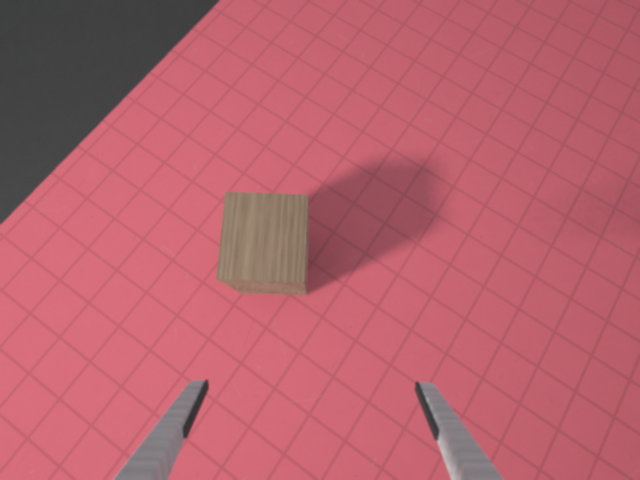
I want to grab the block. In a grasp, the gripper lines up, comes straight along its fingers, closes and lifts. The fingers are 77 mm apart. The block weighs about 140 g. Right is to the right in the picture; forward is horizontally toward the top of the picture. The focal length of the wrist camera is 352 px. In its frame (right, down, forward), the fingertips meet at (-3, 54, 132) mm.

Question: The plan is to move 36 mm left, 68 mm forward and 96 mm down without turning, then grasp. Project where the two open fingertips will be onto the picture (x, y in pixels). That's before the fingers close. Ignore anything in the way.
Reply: (204, 257) and (317, 259)

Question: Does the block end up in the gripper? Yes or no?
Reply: Yes

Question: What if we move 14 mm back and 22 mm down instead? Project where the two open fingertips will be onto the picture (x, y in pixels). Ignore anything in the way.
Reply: (222, 411) and (403, 413)

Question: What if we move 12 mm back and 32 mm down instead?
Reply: (226, 402) and (397, 403)
